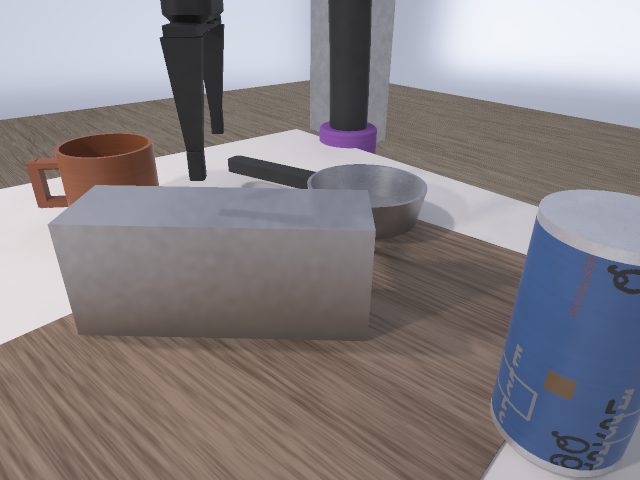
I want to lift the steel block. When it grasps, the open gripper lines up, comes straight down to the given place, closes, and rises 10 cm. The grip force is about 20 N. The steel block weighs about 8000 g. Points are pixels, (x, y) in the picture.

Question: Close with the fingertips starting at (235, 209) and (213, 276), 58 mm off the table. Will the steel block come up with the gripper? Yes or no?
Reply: No
